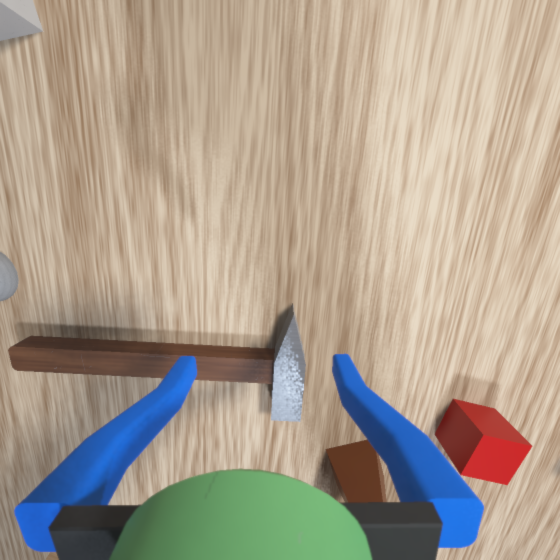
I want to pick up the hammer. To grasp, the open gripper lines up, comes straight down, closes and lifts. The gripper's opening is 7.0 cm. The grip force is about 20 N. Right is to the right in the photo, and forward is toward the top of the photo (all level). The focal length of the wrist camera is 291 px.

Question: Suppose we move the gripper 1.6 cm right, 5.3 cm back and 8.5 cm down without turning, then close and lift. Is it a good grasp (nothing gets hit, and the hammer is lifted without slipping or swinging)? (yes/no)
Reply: no
